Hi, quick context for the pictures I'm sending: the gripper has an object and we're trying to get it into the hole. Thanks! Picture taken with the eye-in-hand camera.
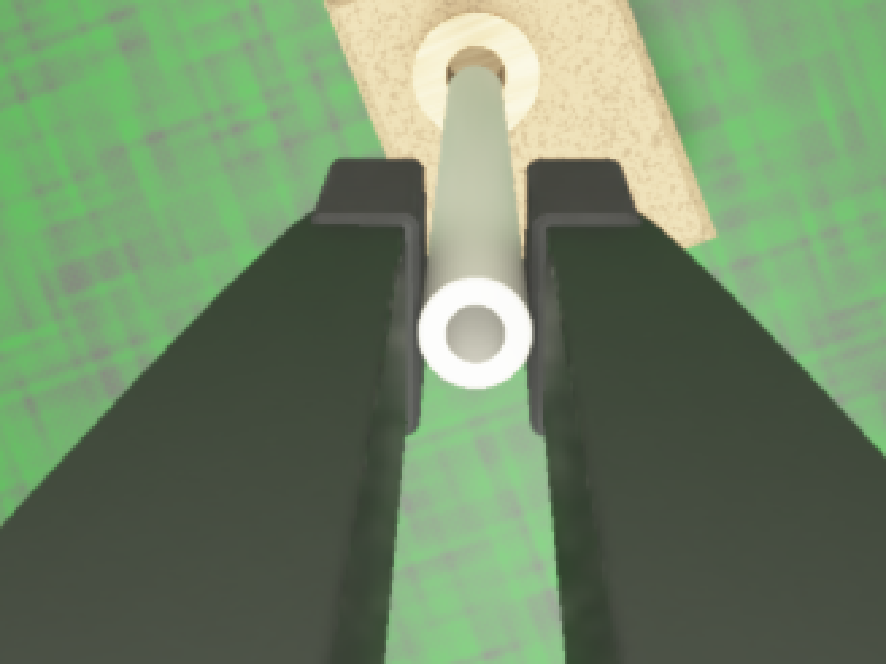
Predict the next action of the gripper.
It's lined up and straight, so guide it straight in.
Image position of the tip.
(475, 94)
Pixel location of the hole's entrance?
(475, 76)
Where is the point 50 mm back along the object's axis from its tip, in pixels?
(475, 155)
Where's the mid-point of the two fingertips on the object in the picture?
(475, 257)
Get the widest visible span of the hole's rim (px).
62 px
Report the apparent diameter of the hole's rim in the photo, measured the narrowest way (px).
61 px
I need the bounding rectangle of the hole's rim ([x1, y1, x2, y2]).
[445, 45, 506, 106]
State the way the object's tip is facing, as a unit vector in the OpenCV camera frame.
[0.03, -0.15, 0.99]
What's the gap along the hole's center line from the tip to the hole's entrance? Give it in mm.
Hard to tell when looking along the axis: probably 17 to 44 mm. A look from the side would settle it.
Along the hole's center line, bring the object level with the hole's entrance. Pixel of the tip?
(475, 76)
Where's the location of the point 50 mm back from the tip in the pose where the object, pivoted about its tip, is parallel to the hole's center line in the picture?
(474, 152)
